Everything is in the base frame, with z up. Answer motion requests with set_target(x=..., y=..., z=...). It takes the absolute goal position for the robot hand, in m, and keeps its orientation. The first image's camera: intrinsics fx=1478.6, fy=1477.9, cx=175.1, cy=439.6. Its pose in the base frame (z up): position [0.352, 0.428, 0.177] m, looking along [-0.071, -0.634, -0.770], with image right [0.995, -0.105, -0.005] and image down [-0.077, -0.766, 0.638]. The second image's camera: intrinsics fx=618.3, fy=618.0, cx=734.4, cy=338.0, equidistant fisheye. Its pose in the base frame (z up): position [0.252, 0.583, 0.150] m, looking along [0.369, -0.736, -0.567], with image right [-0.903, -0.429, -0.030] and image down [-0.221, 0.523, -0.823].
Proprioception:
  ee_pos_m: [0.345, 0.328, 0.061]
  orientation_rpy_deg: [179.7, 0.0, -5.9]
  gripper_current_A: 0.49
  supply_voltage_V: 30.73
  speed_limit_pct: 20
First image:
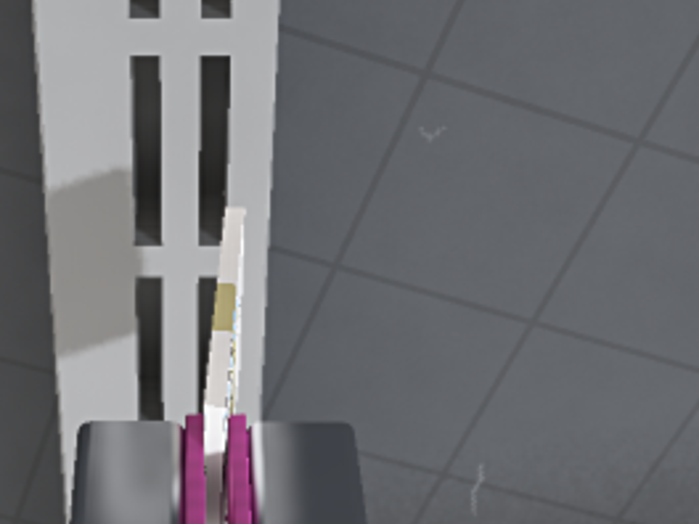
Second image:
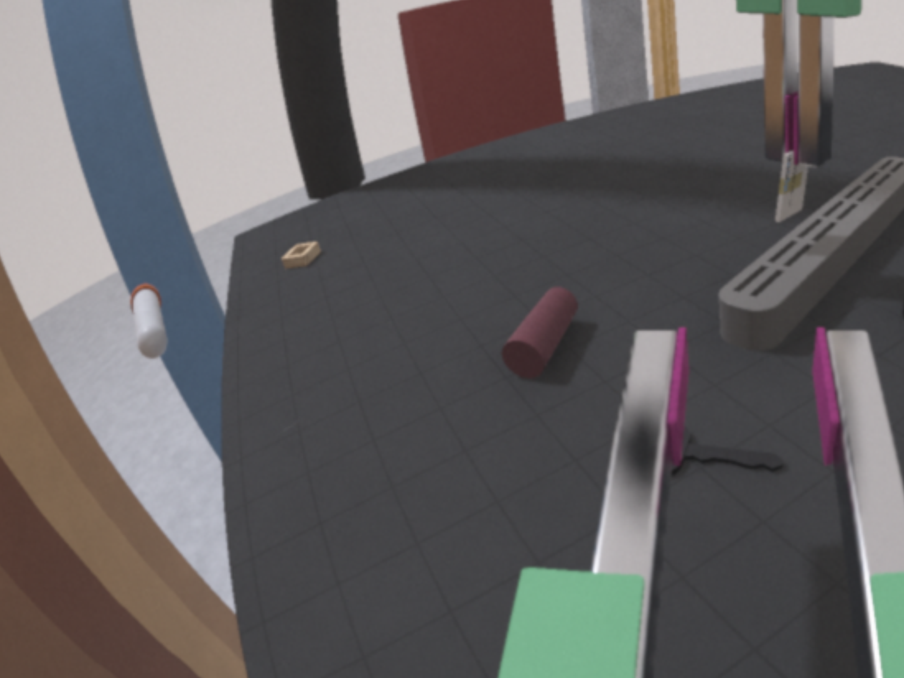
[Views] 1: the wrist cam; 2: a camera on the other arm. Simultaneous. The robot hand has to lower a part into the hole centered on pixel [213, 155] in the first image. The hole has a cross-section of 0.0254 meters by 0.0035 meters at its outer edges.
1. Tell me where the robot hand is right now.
[0.345, 0.328, 0.061]
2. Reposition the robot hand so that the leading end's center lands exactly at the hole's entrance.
set_target(x=0.344, y=0.338, z=0.047)
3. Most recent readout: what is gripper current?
0.49 A
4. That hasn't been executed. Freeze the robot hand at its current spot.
set_target(x=0.345, y=0.328, z=0.061)
